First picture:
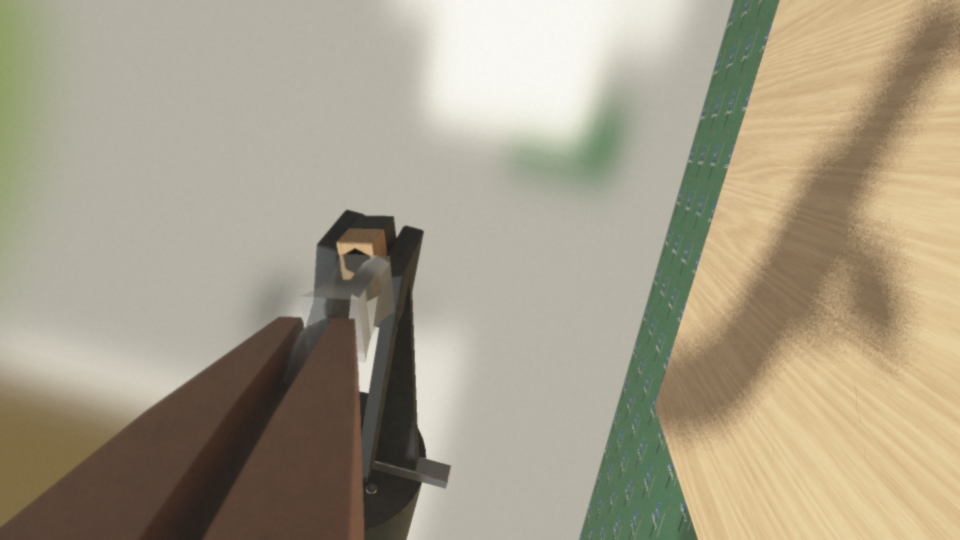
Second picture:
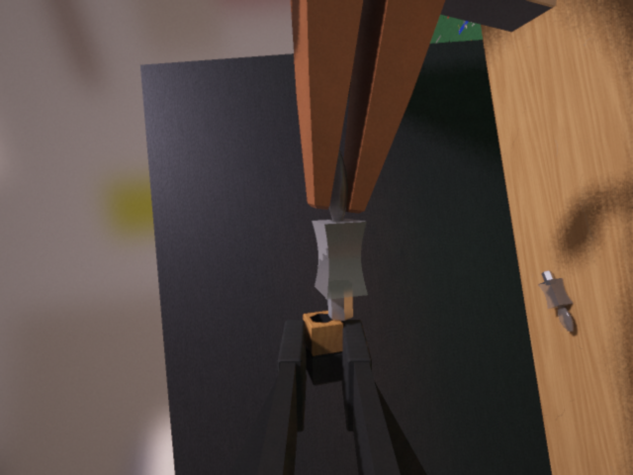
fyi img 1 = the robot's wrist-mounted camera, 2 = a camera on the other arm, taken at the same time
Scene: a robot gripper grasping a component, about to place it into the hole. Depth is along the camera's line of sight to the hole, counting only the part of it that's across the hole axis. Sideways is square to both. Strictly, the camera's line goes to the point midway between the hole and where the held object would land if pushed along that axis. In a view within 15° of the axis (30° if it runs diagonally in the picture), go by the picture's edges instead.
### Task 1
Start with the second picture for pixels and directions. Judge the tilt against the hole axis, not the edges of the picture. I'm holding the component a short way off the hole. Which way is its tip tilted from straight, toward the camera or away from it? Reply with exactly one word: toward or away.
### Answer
toward
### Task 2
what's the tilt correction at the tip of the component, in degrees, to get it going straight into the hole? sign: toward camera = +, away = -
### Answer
-2.8°
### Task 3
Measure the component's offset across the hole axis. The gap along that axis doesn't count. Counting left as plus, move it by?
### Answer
7 mm
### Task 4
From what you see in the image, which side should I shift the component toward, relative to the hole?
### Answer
The left
